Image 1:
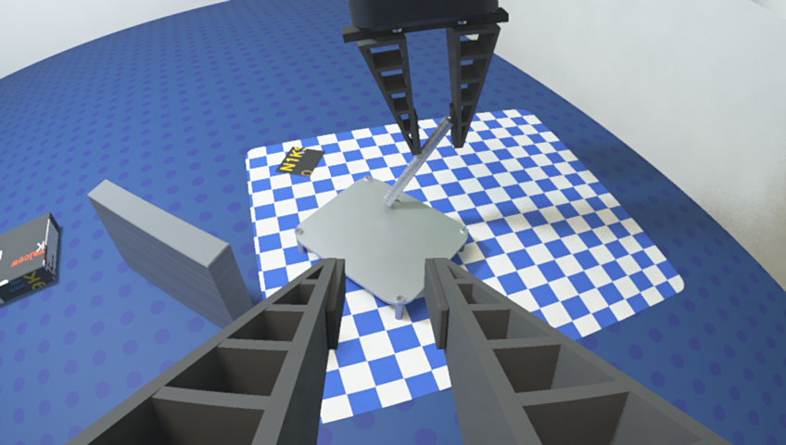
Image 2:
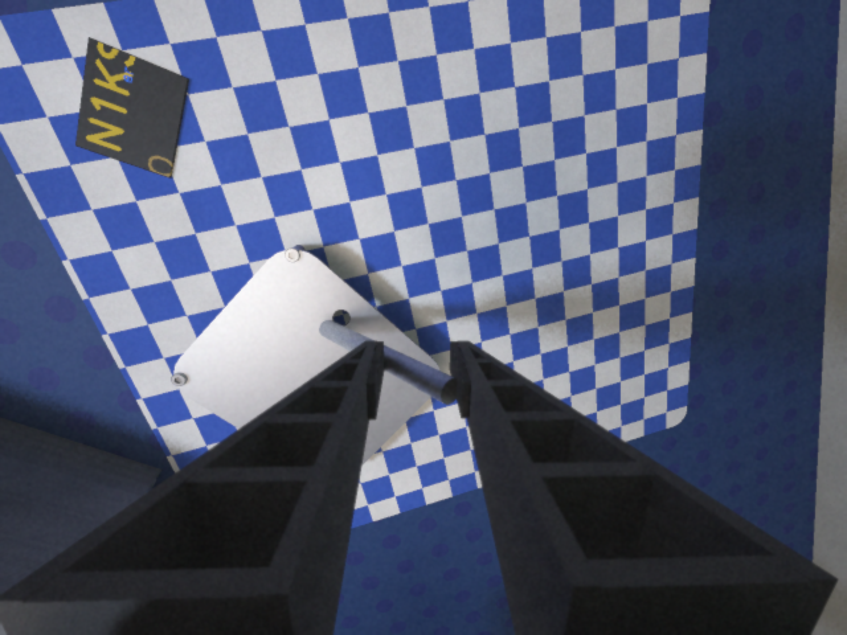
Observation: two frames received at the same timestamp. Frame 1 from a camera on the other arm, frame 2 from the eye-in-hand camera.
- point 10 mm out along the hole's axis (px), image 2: (340, 325)
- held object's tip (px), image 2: (327, 328)
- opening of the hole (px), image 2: (341, 318)
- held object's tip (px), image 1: (387, 202)
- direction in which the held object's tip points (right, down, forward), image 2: [-0.65, -0.21, 0.73]
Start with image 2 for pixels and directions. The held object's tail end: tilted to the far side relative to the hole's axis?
no
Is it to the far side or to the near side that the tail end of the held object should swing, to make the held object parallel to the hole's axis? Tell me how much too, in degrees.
far side, 8°
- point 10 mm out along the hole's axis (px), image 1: (395, 192)
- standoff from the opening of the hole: 3.9 mm
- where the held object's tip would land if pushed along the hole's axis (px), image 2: (328, 325)
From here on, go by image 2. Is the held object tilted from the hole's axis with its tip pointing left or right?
left
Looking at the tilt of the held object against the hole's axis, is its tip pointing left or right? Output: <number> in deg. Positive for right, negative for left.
-29
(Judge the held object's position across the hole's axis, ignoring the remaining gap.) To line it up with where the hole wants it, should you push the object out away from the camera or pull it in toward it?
Pull in
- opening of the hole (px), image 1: (395, 202)
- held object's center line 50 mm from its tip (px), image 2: (396, 363)
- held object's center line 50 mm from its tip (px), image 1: (427, 149)
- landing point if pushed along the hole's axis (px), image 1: (387, 206)
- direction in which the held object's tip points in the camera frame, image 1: [-0.52, 0.65, 0.56]
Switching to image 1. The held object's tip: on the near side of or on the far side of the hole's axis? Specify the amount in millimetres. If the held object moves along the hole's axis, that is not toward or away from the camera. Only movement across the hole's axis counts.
near side, 4.0 mm
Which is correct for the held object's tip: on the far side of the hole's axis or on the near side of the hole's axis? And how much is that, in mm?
near side, 4.0 mm
